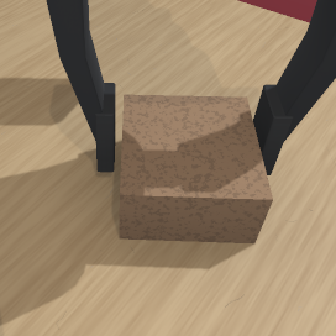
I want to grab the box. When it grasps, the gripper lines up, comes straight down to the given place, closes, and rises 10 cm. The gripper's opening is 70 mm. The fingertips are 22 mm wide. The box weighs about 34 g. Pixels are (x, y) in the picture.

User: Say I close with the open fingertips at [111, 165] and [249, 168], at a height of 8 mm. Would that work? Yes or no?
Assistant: Yes
